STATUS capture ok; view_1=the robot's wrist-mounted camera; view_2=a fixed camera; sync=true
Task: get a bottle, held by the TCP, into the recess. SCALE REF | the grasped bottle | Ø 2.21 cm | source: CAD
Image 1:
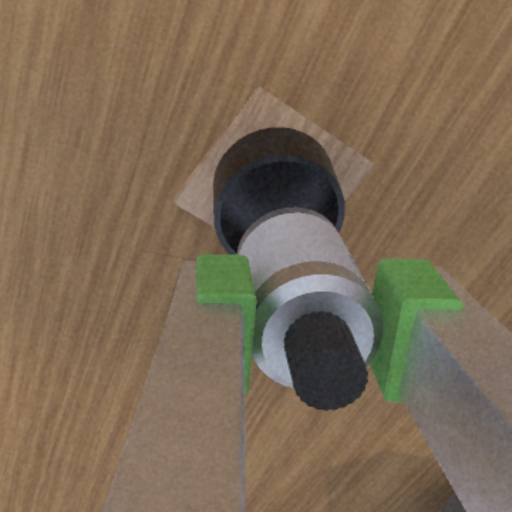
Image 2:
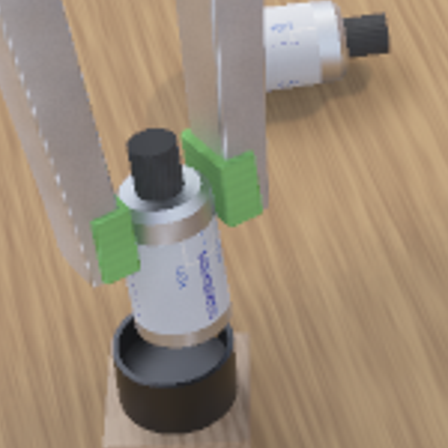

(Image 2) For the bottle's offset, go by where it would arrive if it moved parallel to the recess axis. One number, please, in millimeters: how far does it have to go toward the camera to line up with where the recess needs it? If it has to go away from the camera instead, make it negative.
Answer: -3.1 mm
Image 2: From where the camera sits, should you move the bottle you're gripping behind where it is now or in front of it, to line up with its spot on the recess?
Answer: Behind
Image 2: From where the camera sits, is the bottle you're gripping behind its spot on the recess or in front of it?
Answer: In front
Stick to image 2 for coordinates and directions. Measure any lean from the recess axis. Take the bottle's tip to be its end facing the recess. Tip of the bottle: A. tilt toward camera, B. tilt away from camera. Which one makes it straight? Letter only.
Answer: B
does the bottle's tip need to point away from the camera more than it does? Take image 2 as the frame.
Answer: yes
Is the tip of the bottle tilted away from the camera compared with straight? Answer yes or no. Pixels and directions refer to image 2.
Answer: no
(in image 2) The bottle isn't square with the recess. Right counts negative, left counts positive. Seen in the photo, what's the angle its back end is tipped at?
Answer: 3°
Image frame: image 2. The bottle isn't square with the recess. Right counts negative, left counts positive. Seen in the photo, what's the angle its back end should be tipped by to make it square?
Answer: -3°
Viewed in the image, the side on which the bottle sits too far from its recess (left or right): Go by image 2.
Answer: Right
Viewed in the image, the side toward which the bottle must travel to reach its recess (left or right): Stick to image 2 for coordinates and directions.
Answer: Left
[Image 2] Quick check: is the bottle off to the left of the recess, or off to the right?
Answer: It's off to the right.
